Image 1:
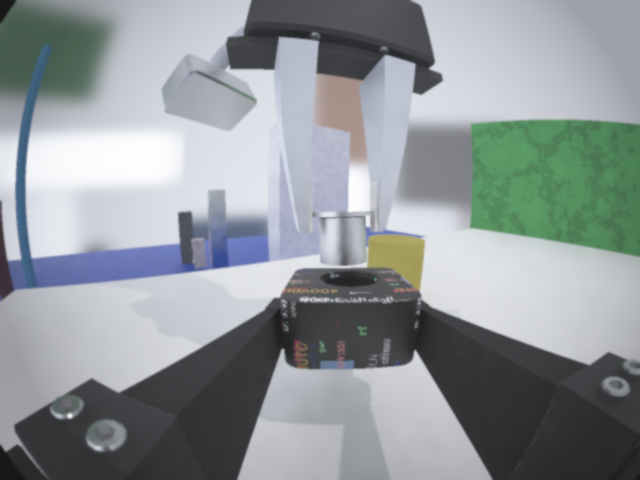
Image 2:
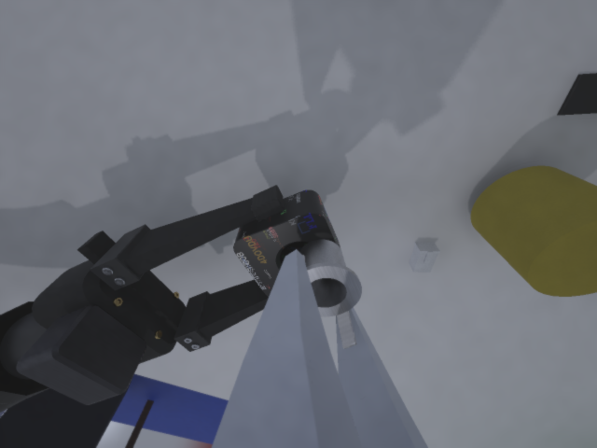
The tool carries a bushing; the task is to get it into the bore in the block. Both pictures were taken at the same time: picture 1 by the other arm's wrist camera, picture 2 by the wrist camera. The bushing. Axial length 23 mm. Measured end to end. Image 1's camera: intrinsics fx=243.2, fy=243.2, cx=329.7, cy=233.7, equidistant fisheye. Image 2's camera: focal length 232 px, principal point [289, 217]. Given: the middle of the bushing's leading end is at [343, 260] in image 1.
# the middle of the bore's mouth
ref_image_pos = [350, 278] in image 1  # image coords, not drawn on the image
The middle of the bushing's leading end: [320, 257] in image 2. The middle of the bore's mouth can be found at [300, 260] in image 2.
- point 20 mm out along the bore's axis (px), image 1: [350, 230]
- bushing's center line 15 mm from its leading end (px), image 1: [342, 228]
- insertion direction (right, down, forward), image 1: [0.00, 1.00, 0.08]
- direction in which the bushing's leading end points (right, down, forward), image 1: [0.04, 1.00, 0.09]
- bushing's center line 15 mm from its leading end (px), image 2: [323, 279]
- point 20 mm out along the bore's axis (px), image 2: [302, 290]
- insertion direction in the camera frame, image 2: [0.00, -0.52, 0.85]
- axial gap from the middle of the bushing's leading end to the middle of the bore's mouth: 5.2 mm
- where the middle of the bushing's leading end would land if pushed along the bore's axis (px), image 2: [319, 250]
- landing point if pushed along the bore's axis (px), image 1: [343, 271]
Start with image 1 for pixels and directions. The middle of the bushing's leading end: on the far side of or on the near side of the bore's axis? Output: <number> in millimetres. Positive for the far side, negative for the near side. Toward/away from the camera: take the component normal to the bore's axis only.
11.2
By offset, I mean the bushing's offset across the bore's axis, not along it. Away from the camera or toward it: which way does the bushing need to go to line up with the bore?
toward
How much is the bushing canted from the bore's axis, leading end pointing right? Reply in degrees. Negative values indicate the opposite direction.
2
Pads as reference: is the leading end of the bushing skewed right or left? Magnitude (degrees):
right, 2°
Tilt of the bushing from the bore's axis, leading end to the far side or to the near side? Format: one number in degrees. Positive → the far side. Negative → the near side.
1
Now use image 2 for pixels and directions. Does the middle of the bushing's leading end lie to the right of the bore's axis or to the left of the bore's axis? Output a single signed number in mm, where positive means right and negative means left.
10.3
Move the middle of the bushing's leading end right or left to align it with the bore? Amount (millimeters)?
left, 10.3 mm
